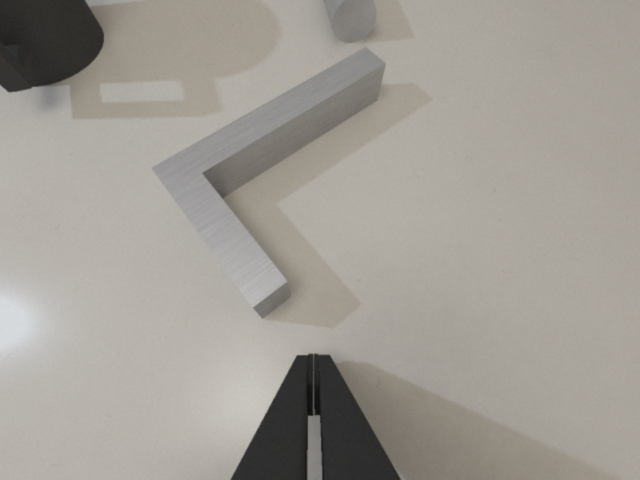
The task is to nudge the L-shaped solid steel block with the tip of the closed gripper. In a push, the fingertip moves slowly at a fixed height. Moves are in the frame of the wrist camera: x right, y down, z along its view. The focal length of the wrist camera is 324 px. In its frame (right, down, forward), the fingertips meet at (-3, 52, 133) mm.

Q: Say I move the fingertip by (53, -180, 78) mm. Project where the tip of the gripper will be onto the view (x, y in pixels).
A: (397, 42)

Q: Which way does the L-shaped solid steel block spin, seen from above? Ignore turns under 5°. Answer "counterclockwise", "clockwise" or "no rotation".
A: no rotation
